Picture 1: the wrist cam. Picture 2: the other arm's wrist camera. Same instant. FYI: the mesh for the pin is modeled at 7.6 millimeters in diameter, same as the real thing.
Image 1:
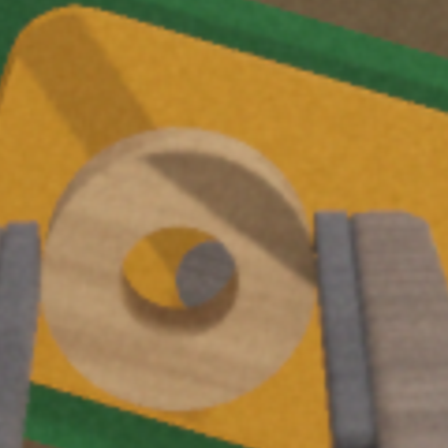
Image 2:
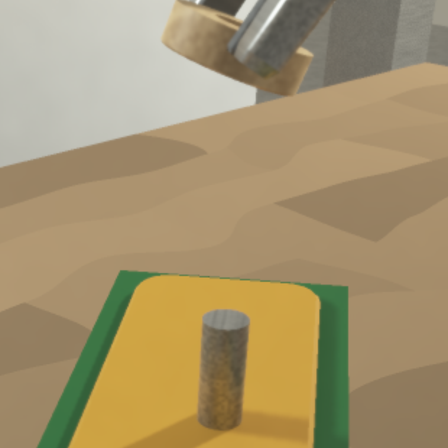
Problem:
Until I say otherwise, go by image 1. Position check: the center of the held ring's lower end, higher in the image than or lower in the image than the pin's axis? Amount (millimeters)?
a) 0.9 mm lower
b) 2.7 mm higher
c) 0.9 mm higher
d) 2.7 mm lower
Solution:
b
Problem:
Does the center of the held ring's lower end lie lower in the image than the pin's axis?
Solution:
No
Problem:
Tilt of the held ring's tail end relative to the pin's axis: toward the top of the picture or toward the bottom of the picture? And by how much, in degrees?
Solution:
21.5° down
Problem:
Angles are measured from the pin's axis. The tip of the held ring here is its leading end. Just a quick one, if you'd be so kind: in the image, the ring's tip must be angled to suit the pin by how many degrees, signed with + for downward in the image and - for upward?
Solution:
+21.5°
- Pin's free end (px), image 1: (215, 280)
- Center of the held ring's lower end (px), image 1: (179, 253)
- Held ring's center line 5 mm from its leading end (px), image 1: (178, 279)
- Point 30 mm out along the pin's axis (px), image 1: (213, 287)
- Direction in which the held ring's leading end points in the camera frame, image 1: [-0.04, -0.22, 0.98]
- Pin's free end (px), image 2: (226, 319)
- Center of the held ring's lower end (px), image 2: (227, 67)
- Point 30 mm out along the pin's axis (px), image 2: (238, 131)
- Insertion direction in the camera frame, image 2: [0.03, 0.85, 0.53]
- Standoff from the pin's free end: 39.5 mm
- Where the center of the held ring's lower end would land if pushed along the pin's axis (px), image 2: (211, 327)
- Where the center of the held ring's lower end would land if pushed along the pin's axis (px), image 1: (189, 251)
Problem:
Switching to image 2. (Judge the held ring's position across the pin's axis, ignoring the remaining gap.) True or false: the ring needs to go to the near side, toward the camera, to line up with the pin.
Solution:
False
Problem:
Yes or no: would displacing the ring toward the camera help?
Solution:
No
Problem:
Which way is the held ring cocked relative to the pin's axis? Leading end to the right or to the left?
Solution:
Left
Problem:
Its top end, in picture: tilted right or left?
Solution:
right
